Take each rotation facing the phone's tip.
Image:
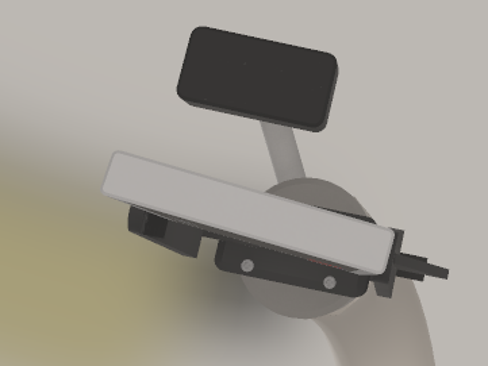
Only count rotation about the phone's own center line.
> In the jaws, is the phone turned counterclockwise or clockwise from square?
Clockwise
